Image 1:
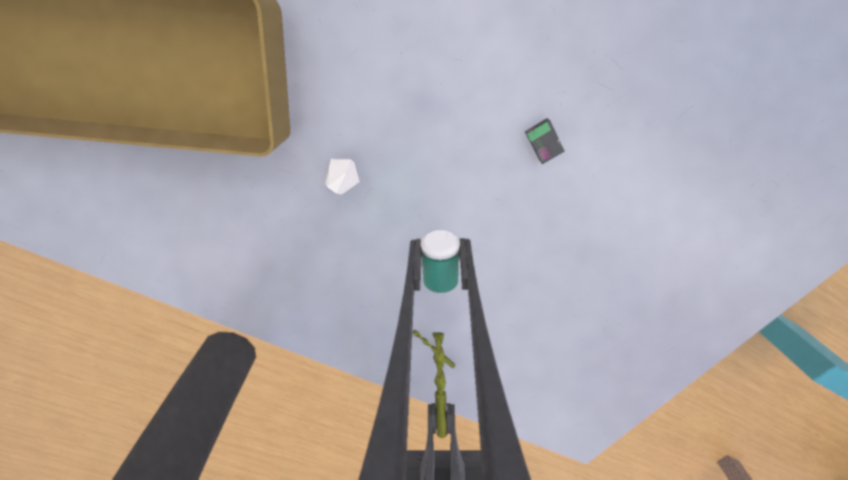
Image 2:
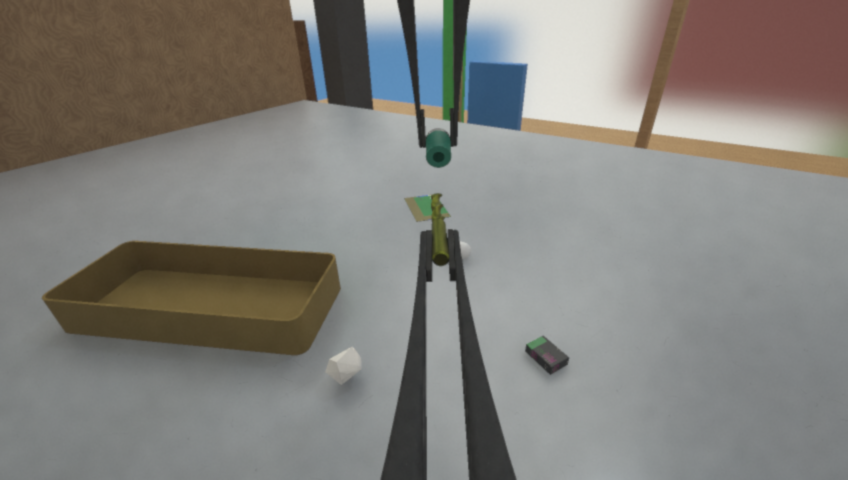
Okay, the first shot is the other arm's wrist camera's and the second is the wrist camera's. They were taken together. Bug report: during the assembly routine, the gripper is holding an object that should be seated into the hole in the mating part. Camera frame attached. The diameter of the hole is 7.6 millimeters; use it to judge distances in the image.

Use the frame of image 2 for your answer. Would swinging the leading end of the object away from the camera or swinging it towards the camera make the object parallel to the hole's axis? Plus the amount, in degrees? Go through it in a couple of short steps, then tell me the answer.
Leading end at [436, 195]
50 mm back along its center line: [439, 233]
If it were straight, that would be at [438, 262]
The difference has a component of 24.5 px towards the camera
At about 1.62 px/mm, that's 24.5 / 1.62 = 15.1 mm
Its tail end leans asin(15.1 / 50) = 18° that way, so its leading end points away from the camera
=> 18° towards
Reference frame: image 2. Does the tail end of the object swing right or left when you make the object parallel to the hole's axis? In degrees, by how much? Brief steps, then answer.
Leading end at [436, 195]
50 mm back along its center line: [439, 233]
If it were straight, that would be at [438, 262]
The difference has a component of 1.7 px right
At about 2.27 px/mm, that's 1.7 / 2.27 = 0.7 mm
Its tail end leans asin(0.7 / 50) = 1° that way, so its leading end points left
=> 1° left
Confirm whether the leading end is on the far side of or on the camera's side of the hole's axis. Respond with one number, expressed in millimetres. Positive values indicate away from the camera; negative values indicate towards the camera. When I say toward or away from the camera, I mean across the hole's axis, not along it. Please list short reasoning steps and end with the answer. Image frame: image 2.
Image 2: leading end at [436, 195], hole at [438, 157]
Image 1: leading end at [438, 333], hole at [440, 280]
Let g be the gap along the axis, d the offset away from image 2's camera, and s the offset to the right in image 2
s ≈ -1.9 mm
In image 2 it looks 20.5 mm out along the axis: 0.52 g + 0.86 d + 0.01 s = 20.5
In image 1 it looks 27.6 mm out along the axis: 0.68 g - 0.73 d = 27.6
Solving: g = 40.1 mm, d = -0.4 mm
=> -0.4
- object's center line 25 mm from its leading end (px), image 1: [439, 371]
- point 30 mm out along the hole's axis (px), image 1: [441, 321]
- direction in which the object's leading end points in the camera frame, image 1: [-0.04, -0.92, -0.40]
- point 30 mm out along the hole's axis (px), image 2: [439, 185]
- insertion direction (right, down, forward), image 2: [0.00, -0.69, 0.72]
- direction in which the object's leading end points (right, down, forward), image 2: [-0.01, -0.44, 0.90]
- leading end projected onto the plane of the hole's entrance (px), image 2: [435, 156]
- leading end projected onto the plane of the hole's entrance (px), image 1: [436, 280]
